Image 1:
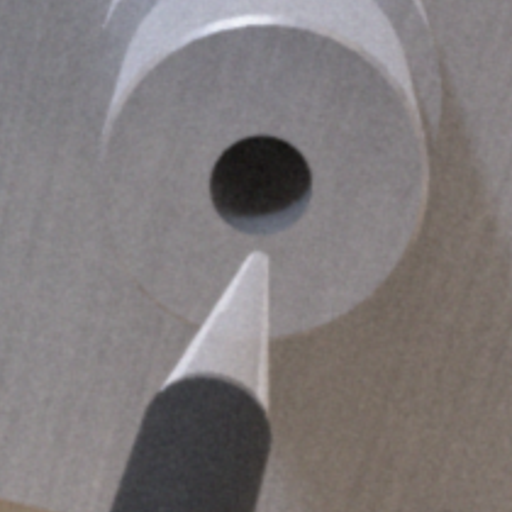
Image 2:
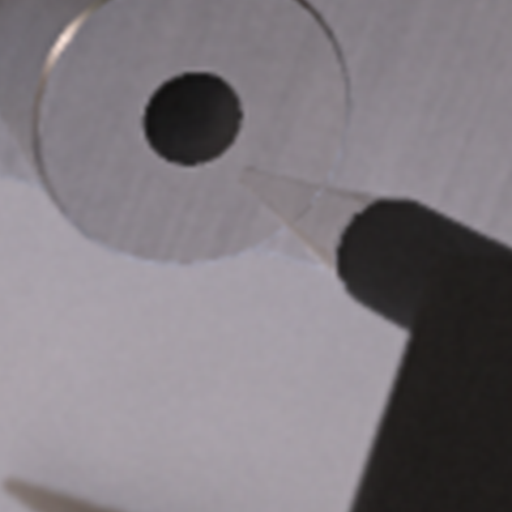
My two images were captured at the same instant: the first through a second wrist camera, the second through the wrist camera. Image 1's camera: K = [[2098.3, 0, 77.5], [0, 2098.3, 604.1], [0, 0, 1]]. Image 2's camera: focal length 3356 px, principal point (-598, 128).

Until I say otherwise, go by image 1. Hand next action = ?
Tilt the grasped pipette's back end 6.5 degrees to the right and 6.9 degrees nearer to the camera, pivoting on its tip. Shift the grasped pipette 0.5 mm nearer to the camera. Then push it straight in.
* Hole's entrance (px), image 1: (260, 186)
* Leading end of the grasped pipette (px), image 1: (258, 260)
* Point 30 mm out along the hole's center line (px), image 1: (255, 368)
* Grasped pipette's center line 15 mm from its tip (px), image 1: (218, 393)
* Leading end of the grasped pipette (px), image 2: (248, 176)
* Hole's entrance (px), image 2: (192, 118)
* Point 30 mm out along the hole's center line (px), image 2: (335, 295)
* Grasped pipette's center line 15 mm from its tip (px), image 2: (358, 236)
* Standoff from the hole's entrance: 12.4 mm
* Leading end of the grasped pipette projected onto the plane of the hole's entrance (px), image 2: (194, 110)
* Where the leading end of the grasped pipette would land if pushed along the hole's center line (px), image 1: (260, 194)
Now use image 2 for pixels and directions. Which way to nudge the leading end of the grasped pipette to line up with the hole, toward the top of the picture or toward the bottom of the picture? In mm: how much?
0.5 mm down
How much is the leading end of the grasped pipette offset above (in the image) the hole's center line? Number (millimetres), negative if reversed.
0.5
